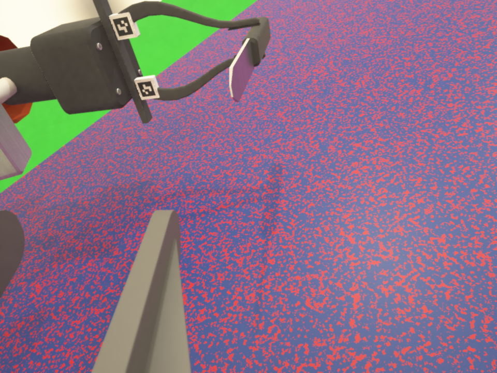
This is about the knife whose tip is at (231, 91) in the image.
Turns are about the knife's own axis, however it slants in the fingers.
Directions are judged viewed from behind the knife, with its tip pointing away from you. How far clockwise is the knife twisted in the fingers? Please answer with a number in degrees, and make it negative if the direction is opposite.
-3
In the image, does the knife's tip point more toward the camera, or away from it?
Toward
